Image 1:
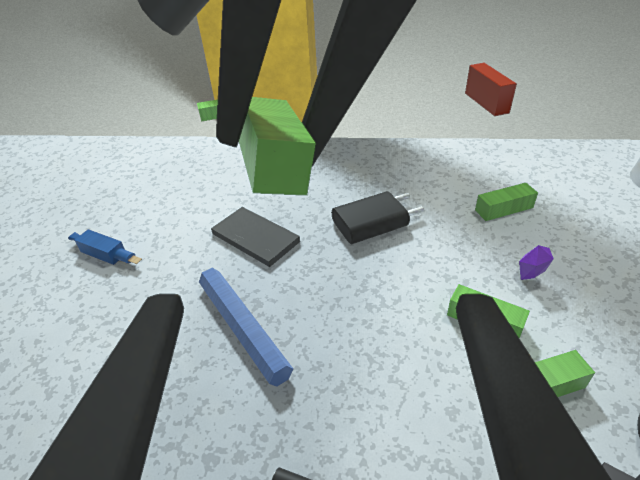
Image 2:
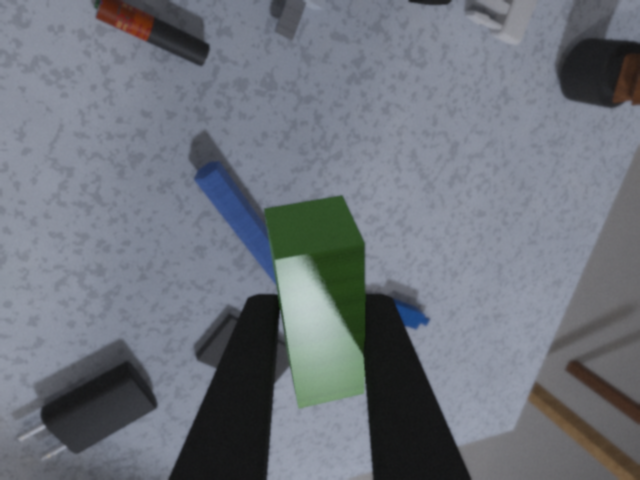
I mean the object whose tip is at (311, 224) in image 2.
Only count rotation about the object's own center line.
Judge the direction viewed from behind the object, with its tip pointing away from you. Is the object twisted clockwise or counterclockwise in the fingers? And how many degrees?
clockwise, 12°

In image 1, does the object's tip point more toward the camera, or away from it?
toward

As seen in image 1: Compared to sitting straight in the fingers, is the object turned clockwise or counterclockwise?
counterclockwise

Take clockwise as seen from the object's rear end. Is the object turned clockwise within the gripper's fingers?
yes
